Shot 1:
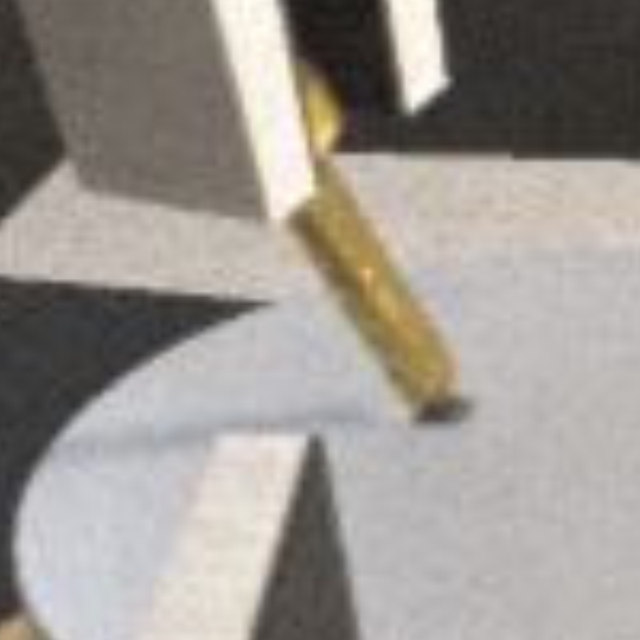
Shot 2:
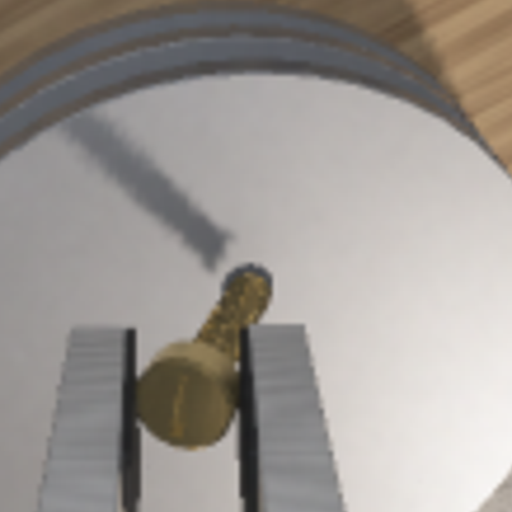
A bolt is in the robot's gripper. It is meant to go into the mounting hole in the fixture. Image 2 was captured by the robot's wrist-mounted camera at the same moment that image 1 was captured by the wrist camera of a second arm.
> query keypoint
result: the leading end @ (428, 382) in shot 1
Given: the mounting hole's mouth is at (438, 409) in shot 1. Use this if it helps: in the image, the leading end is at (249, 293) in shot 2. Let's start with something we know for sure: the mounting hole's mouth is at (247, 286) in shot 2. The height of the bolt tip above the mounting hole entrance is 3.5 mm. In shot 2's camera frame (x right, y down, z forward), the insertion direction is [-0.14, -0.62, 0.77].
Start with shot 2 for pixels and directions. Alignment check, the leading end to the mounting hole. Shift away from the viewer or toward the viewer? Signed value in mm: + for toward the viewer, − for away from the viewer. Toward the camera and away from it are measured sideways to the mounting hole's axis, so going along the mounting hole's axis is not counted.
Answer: -0.9
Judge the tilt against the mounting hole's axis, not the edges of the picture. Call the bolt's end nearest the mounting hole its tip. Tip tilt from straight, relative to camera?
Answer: 18° away from the camera.
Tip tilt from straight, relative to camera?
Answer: 18° away from the camera.
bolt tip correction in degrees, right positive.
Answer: -20
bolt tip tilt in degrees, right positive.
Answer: 20
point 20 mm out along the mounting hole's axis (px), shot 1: (425, 252)
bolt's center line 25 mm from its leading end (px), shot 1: (329, 226)
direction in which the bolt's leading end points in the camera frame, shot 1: [0.32, 0.62, 0.72]
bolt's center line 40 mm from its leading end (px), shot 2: (188, 395)
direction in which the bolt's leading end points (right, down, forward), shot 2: [0.28, -0.46, 0.84]
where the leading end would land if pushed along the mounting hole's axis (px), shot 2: (246, 282)
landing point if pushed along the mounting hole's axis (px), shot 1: (431, 408)
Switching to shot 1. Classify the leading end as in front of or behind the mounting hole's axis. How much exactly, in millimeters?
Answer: behind, 0.3 mm
